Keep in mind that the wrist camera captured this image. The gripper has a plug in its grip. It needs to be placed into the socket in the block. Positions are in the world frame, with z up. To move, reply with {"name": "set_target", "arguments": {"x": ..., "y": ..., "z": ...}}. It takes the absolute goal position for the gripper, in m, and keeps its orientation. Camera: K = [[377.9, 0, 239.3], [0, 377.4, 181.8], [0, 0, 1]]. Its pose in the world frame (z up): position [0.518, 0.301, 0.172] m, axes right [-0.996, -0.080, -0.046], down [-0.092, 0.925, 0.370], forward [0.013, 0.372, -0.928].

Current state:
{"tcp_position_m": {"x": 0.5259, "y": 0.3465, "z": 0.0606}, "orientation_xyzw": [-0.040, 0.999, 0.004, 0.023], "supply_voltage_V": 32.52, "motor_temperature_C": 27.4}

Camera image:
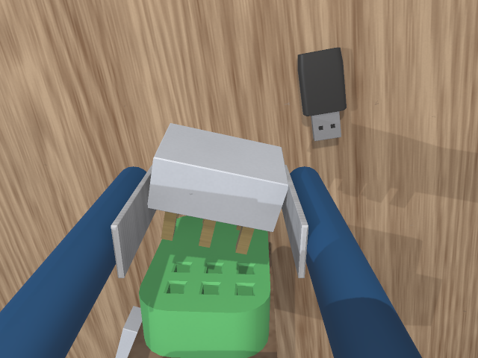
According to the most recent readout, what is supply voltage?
32.52 V
